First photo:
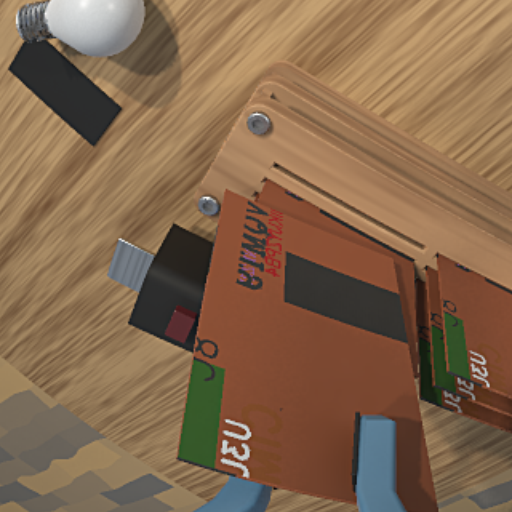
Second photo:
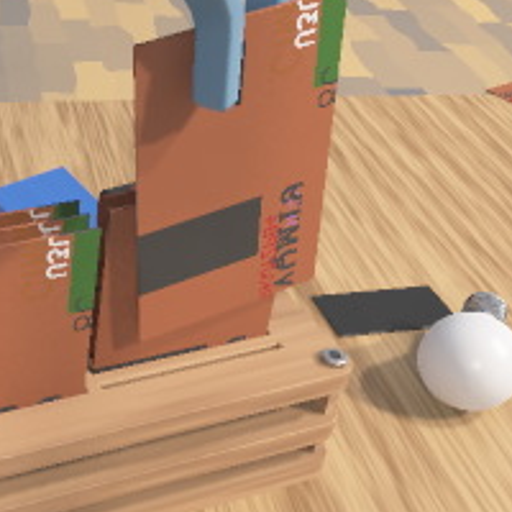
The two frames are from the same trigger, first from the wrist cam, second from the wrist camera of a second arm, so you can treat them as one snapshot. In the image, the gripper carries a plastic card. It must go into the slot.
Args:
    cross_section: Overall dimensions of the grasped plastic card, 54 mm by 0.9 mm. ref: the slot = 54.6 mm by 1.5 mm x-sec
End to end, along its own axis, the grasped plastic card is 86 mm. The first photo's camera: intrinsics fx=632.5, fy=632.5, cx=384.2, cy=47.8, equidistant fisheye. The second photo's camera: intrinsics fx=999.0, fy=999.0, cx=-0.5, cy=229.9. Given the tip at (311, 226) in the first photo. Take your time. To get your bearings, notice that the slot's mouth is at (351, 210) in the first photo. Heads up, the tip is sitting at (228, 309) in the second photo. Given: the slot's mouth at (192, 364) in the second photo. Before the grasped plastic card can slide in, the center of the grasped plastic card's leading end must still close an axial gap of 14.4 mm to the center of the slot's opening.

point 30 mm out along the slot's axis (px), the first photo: (344, 268)
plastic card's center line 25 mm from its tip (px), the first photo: (312, 285)
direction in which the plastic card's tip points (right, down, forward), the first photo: [-0.10, -0.36, 0.93]
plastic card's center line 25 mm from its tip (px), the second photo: (232, 235)
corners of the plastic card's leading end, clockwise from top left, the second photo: (143, 339), (307, 279), (309, 280), (144, 341)
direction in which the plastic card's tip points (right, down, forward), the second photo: [0.10, 0.80, 0.60]
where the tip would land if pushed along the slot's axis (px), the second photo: (220, 350)
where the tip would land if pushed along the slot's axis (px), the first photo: (317, 201)

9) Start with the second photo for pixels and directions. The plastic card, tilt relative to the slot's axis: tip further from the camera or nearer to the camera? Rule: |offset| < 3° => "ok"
further

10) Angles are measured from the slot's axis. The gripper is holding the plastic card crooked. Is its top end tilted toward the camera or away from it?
toward

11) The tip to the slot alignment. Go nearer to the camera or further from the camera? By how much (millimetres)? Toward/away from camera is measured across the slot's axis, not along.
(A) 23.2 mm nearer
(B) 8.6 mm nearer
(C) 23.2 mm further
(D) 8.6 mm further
B

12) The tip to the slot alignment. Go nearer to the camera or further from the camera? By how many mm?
8.6 mm nearer

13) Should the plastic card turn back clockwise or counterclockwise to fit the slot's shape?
clockwise

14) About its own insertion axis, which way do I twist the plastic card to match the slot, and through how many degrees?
Clockwise, through 2 degrees.

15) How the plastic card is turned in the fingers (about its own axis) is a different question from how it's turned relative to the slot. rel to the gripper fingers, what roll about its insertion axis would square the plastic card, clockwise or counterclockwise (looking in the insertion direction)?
counterclockwise

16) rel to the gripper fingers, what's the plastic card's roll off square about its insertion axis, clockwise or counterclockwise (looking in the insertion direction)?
clockwise

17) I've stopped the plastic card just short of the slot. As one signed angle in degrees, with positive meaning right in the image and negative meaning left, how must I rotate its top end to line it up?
6°
